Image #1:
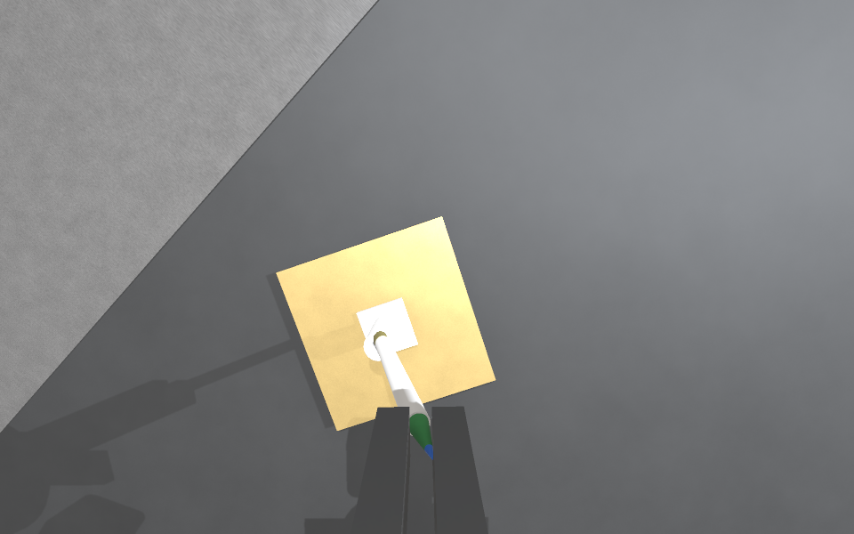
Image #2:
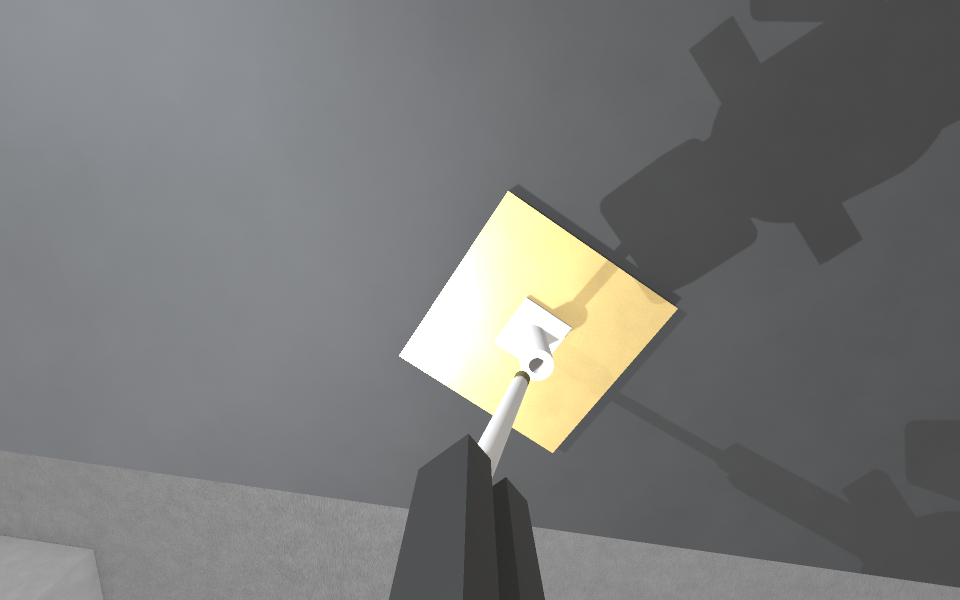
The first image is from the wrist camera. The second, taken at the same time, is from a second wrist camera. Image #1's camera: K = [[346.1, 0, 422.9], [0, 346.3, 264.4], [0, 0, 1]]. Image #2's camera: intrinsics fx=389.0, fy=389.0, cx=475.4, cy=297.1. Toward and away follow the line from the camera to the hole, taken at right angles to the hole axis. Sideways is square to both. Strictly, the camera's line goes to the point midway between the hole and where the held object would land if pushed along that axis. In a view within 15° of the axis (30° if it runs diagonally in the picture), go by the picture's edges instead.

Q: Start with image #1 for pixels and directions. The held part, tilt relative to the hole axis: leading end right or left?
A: Left
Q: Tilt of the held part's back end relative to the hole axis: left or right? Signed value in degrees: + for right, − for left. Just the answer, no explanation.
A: 12
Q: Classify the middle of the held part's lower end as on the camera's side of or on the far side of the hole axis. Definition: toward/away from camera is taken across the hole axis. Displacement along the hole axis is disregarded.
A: Camera's side
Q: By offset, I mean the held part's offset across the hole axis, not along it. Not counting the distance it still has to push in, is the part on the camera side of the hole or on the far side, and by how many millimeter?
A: On the camera side, 8 mm.
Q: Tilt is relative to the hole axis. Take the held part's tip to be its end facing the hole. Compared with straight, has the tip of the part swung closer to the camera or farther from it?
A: farther
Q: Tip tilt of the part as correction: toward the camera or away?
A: As correction, the tip should be tilted 7° toward the camera.
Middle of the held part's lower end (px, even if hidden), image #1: (380, 337)
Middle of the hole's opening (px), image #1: (378, 347)
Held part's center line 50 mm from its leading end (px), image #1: (395, 371)
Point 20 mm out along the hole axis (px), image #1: (373, 360)
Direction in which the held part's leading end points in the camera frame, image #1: [-0.24, -0.07, 0.97]
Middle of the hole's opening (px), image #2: (537, 365)
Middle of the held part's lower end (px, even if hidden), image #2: (522, 377)
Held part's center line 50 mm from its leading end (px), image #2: (504, 417)
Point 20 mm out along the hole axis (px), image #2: (540, 384)
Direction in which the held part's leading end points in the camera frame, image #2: [0.24, -0.08, 0.97]
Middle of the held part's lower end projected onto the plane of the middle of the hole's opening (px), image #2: (521, 371)
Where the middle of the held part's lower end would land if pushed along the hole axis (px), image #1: (381, 333)
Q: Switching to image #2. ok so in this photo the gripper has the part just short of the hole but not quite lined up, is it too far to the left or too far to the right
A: too far to the left
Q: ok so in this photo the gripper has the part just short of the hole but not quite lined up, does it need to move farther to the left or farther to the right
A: farther to the right
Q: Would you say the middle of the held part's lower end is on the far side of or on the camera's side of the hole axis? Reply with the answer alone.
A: Far side
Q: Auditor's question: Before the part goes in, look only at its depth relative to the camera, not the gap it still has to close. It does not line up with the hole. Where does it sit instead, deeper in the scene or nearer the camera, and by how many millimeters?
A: Deeper in the scene, 2 mm
